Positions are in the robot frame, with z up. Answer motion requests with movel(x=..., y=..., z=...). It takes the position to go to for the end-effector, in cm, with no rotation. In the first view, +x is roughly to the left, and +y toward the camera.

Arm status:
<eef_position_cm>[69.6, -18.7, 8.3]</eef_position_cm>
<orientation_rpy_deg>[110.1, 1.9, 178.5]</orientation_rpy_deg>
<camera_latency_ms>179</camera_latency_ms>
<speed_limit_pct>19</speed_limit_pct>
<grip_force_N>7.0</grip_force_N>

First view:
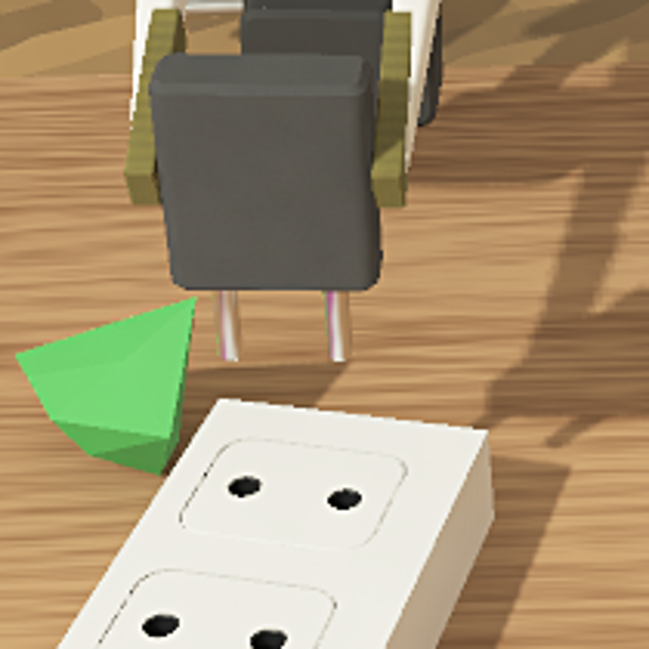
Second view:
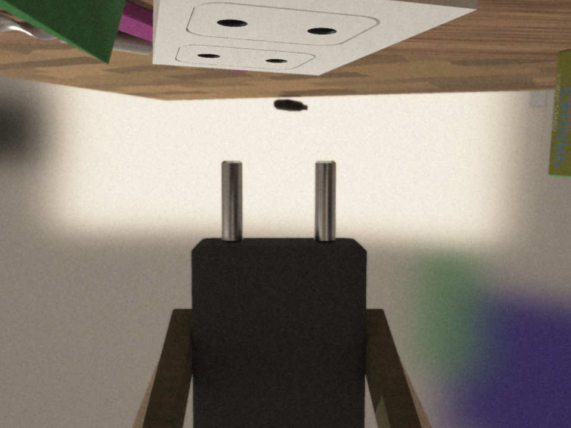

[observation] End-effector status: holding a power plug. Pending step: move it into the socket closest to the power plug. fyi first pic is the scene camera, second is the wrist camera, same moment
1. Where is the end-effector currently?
[69.6, -18.7, 8.3]
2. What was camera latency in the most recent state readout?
179 ms
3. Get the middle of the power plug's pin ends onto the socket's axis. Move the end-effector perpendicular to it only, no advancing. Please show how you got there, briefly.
Now at [69.6, -18.7, 8.3]
Move by [0.1, 0.4, 0.0]
x: 69.6 + 0.1 = 69.7
y: -18.7 + 0.4 = -18.3
z: 8.3 + 0.0 = 8.3
Final answer: movel(x=69.7, y=-18.3, z=8.3)
